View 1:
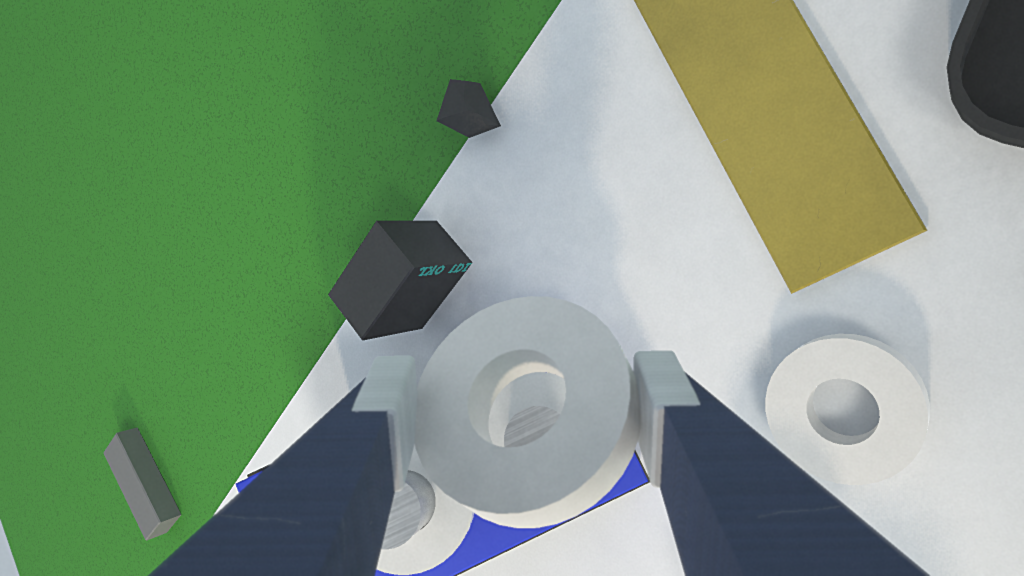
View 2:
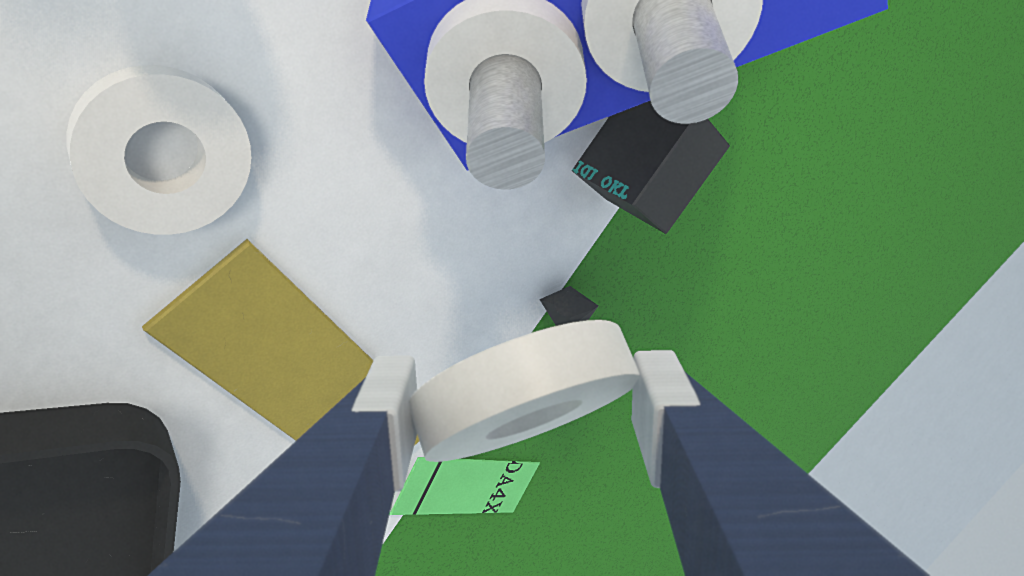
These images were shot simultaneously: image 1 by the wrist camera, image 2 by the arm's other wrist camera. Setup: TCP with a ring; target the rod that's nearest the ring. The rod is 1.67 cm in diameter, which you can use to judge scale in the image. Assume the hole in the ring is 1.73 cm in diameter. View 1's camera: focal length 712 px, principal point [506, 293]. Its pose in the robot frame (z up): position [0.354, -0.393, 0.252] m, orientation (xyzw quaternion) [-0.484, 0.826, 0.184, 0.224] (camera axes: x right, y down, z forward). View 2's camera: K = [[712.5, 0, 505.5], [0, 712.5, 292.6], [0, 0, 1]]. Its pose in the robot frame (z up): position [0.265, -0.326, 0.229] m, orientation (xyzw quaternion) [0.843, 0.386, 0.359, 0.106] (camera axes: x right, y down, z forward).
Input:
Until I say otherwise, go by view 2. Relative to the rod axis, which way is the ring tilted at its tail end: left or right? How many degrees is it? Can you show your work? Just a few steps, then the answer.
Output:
Leading end at [515, 368]
10 mm back along its center line: [535, 424]
If it were straight, that would be at [515, 420]
The difference has a component of 20.4 px right
At about 6.1 px/mm, that's 20.4 / 6.1 = 3.3 mm
Its tail end leans asin(3.3 / 10) = 19° that way, so its leading end points left
Answer: Right, 19°
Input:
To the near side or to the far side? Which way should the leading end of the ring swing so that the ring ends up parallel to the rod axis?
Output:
Far side
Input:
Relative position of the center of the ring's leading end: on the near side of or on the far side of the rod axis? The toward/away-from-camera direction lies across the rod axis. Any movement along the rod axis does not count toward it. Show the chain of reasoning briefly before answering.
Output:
Leading end at [515, 368], rod at [505, 159]
Gap along the axis ≈ 50.2 mm
Pushed straight on, it lands at [512, 176]
Its miss has a component of 16.8 px to the far side
Scale that way ≈ 3.66 px/mm
Offset = 16.8 / 3.66 = 4.6 mm
Answer: Far side
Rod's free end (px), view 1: [538, 440]
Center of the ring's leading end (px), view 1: [534, 417]
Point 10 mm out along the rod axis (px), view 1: [538, 441]
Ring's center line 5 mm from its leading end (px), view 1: [524, 406]
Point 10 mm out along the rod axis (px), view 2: [505, 191]
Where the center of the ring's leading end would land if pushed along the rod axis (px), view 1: [531, 421]
